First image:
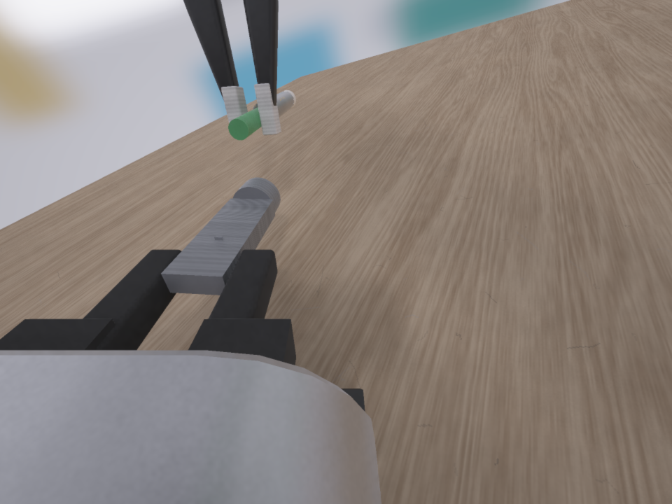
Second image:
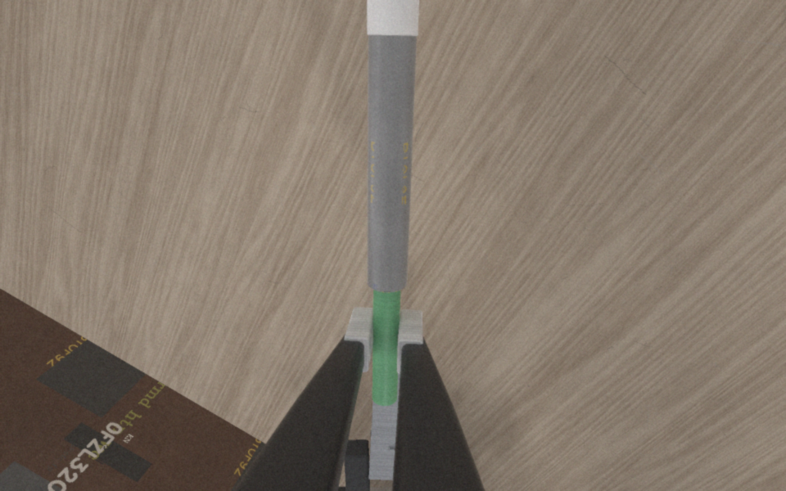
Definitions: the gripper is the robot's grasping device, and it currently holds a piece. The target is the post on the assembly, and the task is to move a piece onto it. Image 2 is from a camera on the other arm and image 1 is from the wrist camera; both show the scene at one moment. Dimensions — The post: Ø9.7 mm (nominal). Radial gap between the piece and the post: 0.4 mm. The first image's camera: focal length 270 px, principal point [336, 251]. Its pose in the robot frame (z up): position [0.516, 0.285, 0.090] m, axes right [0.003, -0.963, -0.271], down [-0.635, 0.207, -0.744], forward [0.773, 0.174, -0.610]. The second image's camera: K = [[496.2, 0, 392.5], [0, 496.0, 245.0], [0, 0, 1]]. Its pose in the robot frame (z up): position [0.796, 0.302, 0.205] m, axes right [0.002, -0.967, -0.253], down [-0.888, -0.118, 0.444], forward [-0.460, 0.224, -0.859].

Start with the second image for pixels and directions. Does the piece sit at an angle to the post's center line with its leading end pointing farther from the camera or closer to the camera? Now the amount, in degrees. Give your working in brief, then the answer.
Leading end at [399, 355]
50 mm back along its center line: [391, 440]
If it were straight, that would be at [396, 440]
The difference has a component of 0.1 px farther from the camera
At about 1.52 px/mm, that's 0.1 / 1.52 = 0.1 mm
Its rear end leans asin(0.1 / 50) = 0° that way
So: 0°
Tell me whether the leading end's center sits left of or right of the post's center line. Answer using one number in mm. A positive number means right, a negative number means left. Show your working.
Leading end at [399, 355], post at [384, 397]
Gap along the axis ≈ 3.5 mm
Pushed straight on, it lands at [399, 348]
Its miss has a component of 13.8 px right
Scale that way ≈ 2.39 px/mm
Offset = 13.8 / 2.39 = 5.8 mm
So: 5.8
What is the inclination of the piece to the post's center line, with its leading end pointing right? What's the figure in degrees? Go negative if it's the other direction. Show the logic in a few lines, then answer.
Leading end at [399, 355]
50 mm back along its center line: [391, 440]
If it were straight, that would be at [396, 440]
The difference has a component of 4.9 px left
At about 2.04 px/mm, that's 4.9 / 2.04 = 2.4 mm
Its rear end leans asin(2.4 / 50) = 3° that way, so its leading end points right
So: 3
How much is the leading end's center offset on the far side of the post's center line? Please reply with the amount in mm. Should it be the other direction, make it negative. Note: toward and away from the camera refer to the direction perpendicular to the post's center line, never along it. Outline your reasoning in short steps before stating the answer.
The second image: leading end at [399, 355], post at [384, 397]
The first image: leading end at [261, 196], post at [238, 129]
Let g be the gap along the axis, d the offset away from the second image's camera, and s the offset to the right in the second image
s ≈ 5.8 mm
In the second image it looks -18.3 mm out along the axis: 0.77 g - 0.64 d + 0.01 s = -18.3
In the first image it looks 32.4 mm across the axis (down is positive): 0.91 d + 0.42 s = 32.4
Solving: g = 3.5 mm, d = 32.9 mm
So: 32.9
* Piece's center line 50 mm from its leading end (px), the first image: [223, 247]
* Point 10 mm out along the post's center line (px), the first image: [231, 134]
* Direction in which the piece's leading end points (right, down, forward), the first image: [0.07, -0.57, 0.82]
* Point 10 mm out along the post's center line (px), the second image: [384, 417]
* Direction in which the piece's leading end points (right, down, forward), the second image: [0.07, -0.92, -0.39]
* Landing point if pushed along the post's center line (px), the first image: [262, 193]
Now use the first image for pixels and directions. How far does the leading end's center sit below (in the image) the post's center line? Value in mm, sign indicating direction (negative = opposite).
32.8
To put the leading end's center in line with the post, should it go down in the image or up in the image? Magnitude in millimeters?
Up, 32.8 mm
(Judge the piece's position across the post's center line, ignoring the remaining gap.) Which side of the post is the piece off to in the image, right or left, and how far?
Right, 6.9 mm
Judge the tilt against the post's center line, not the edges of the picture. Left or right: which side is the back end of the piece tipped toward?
Left
